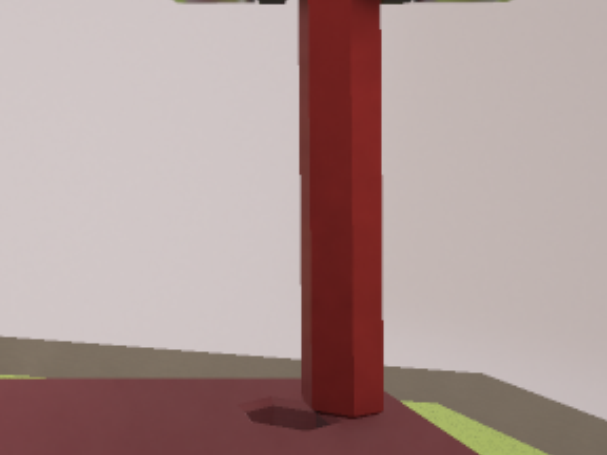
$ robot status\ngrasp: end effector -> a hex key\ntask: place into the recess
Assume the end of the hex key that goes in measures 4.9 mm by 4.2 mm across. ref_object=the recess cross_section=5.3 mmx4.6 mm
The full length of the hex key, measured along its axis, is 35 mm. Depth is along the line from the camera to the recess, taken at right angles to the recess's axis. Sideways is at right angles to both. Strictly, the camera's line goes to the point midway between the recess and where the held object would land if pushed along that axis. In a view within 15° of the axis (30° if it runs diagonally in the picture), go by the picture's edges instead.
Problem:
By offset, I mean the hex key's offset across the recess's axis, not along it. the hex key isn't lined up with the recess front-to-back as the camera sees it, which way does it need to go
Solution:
forward, toward the camera

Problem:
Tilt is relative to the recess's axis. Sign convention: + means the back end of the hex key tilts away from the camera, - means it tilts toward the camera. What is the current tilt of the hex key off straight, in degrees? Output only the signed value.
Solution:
+2

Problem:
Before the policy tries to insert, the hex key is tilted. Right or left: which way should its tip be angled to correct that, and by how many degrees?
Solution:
Left, 2 degrees

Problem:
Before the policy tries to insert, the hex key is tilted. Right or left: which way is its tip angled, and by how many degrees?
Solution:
Right, 2 degrees

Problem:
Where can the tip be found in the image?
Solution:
(341, 409)

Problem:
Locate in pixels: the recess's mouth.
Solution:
(287, 412)

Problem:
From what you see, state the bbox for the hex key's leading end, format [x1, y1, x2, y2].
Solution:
[303, 398, 381, 420]

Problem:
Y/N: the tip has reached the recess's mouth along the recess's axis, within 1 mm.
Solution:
yes

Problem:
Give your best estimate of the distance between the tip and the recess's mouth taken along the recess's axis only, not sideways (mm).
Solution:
0.2 mm

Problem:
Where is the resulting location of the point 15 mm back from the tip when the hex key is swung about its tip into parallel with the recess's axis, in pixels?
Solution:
(347, 170)

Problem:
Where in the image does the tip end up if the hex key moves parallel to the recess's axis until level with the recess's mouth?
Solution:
(341, 412)
